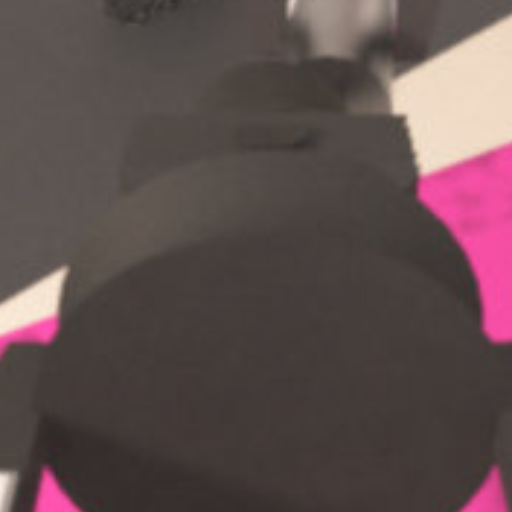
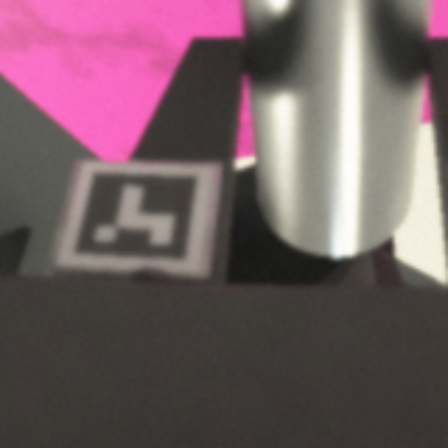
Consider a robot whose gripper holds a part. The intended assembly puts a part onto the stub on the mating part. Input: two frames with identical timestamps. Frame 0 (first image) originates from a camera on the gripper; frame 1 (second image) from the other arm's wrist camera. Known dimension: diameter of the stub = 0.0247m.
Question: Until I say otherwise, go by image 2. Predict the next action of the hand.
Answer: Tilt the part's rear end 6.3 degrees left, pivoting on its leading end. Move the part 10.5 mm right. Then guide it straight on.
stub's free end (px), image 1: (330, 114)
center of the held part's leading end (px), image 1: (269, 137)
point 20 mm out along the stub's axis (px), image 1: (323, 164)
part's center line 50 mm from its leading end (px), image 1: (270, 299)
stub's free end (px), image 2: (336, 189)
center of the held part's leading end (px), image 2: (274, 230)
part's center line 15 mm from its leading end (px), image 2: (287, 272)
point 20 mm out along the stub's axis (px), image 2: (336, 250)
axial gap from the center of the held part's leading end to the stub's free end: 12.0 mm
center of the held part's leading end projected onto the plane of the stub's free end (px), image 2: (270, 192)
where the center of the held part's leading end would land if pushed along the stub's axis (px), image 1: (276, 109)
